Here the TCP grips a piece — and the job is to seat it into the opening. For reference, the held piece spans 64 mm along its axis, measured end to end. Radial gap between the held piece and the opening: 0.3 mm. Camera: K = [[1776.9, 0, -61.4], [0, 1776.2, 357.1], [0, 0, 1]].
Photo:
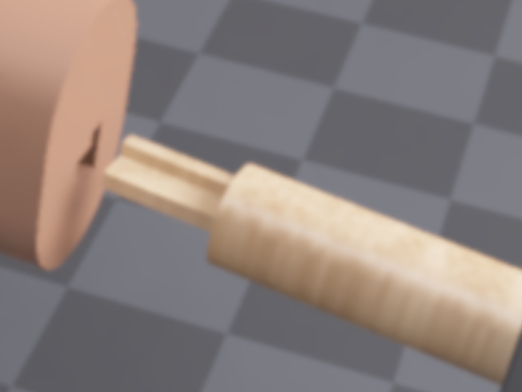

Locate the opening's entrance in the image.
(86, 158)
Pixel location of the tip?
(114, 167)
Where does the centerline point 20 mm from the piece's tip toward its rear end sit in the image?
(305, 245)
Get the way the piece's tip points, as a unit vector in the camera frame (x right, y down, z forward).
[-0.85, -0.40, 0.35]
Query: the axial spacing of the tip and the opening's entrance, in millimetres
2.9 mm
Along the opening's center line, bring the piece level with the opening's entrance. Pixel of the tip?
(87, 158)
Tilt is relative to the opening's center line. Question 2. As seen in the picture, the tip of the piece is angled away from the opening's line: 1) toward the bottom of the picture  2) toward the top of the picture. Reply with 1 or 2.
2
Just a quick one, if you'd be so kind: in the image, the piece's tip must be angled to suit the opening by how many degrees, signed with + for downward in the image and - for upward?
+3°
